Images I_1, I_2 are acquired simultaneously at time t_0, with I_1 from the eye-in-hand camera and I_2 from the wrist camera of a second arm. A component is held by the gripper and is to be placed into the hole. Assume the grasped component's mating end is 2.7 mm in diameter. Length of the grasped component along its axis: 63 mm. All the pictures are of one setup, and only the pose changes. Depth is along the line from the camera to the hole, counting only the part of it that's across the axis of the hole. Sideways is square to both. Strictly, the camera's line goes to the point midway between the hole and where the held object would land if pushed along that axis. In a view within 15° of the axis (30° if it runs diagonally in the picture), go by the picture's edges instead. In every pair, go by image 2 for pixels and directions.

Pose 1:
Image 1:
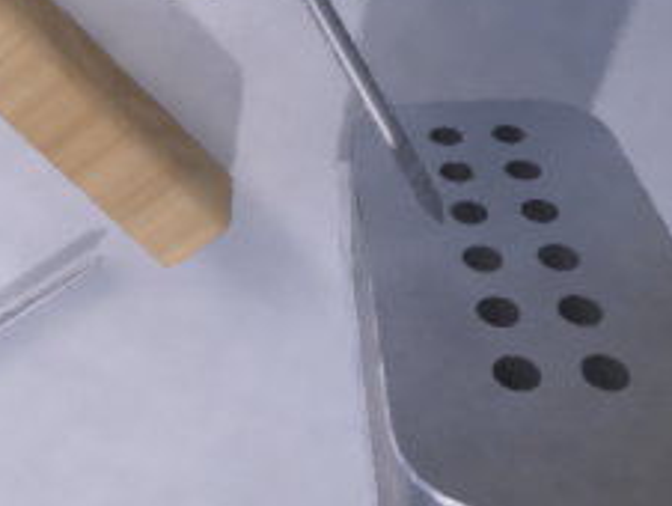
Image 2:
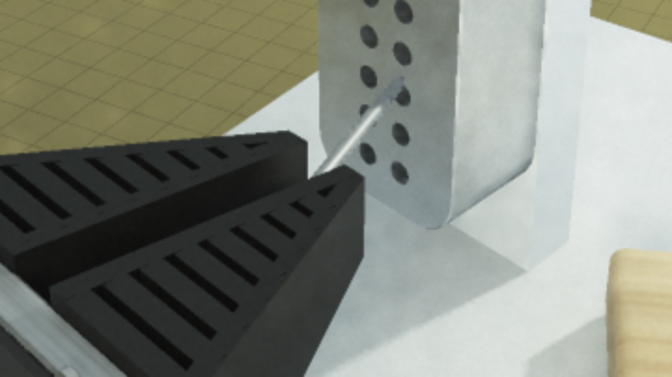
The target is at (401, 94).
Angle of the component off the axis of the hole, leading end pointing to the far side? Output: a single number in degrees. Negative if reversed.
22
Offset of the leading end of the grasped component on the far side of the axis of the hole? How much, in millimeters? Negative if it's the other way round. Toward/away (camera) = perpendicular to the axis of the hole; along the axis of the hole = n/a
-9.2
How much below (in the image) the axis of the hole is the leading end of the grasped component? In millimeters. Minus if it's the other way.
-2.9
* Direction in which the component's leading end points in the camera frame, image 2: [0.29, -0.29, 0.91]

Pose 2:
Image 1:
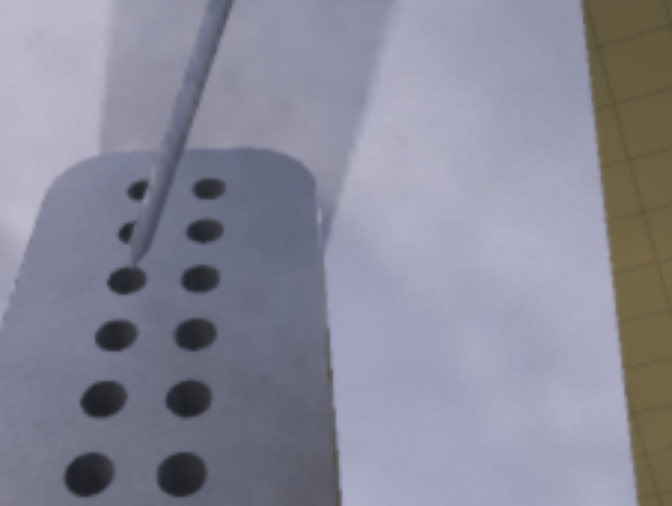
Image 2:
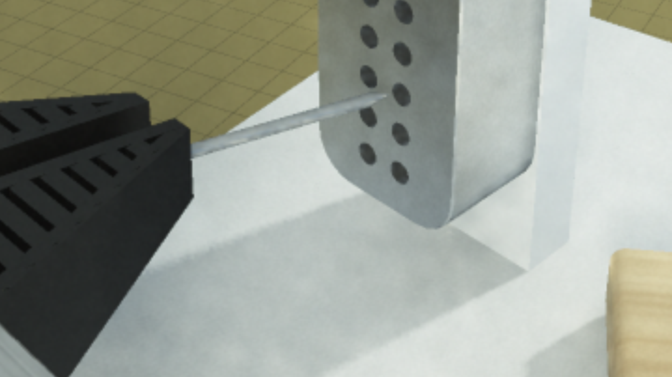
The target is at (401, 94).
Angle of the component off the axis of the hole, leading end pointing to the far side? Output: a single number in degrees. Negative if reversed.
-18
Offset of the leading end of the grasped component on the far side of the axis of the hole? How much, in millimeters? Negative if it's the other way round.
0.1
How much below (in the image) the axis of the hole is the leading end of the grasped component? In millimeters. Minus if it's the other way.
-1.4
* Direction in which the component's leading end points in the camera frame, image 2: [0.89, -0.20, 0.42]

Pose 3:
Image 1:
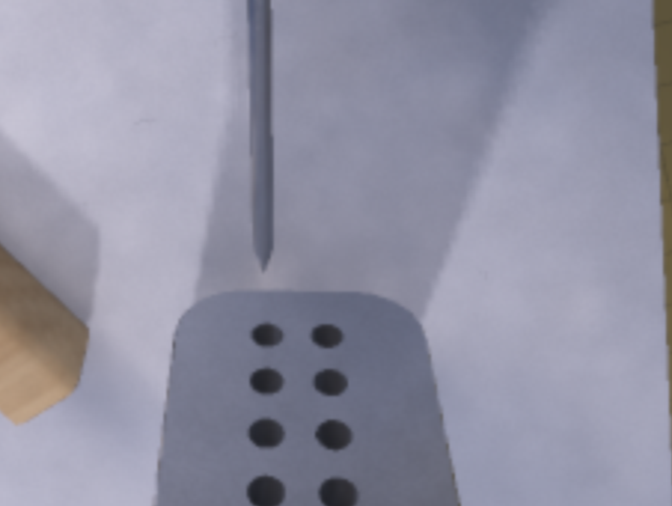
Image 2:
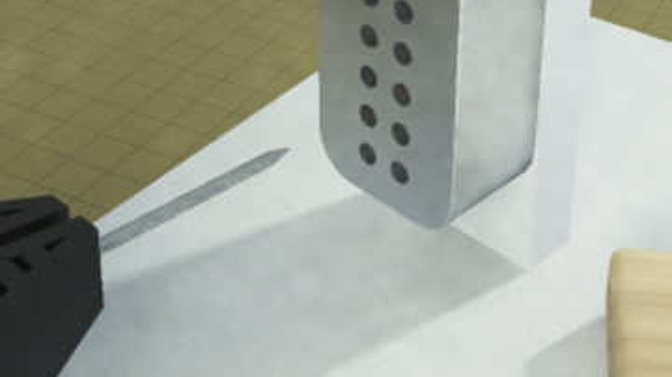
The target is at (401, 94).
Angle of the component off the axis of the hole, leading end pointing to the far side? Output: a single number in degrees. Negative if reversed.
1
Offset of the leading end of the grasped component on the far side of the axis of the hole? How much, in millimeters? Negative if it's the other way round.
-1.0
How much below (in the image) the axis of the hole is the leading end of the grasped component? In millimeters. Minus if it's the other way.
-1.2
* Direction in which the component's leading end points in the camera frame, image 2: [0.66, -0.26, 0.70]

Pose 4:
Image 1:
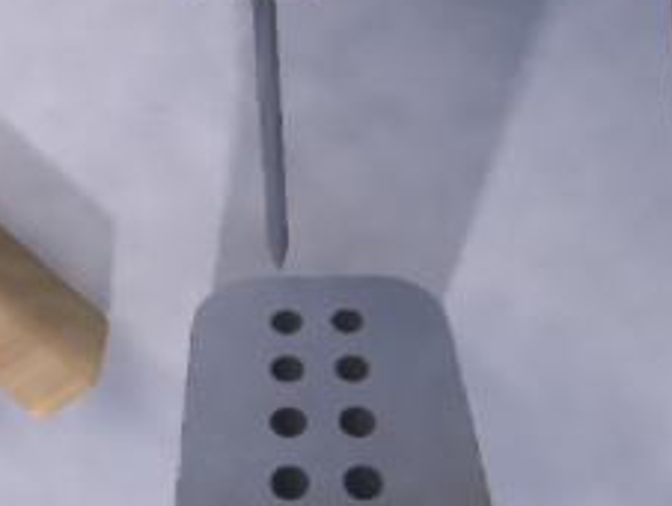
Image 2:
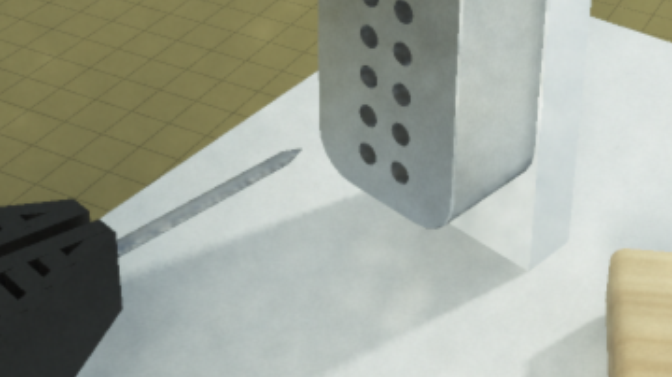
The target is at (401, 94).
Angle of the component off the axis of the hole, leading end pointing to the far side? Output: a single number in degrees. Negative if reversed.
0
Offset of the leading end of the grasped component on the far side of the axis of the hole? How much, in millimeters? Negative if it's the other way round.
0.0
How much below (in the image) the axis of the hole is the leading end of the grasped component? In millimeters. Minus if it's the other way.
0.0
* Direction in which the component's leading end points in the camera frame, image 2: [0.66, -0.27, 0.70]
